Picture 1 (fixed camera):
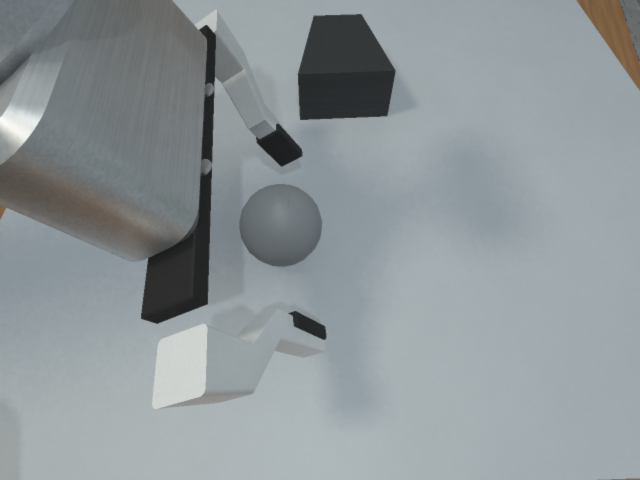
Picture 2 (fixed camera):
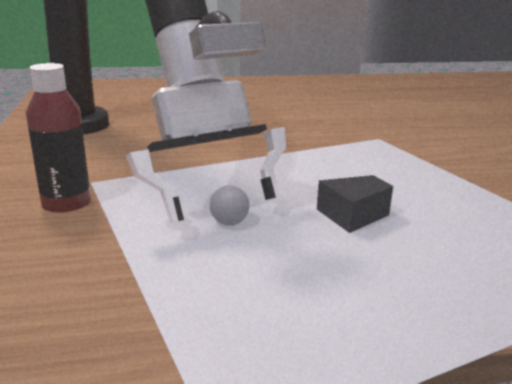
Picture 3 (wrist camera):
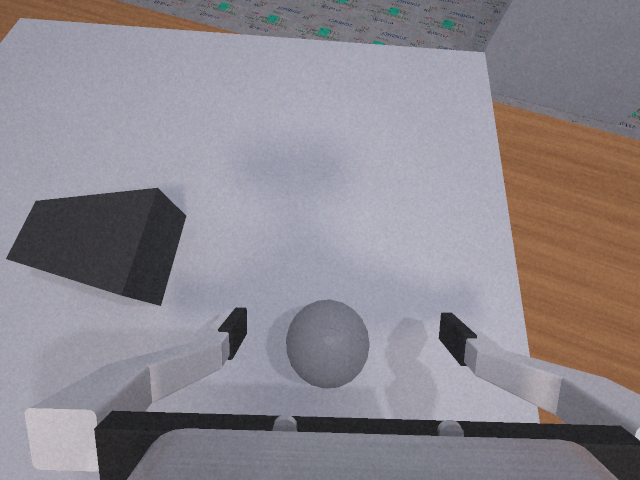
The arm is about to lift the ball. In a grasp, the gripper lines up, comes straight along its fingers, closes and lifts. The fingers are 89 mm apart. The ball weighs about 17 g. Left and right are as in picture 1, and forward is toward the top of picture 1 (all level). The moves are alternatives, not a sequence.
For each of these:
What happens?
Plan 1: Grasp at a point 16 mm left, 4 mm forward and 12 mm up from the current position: It slips out of the fingers as they lift.
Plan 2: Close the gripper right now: It's held firmly, and lifts cleanly.
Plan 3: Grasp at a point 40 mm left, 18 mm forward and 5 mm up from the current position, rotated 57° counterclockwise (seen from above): A finger hits the ball on the way in.
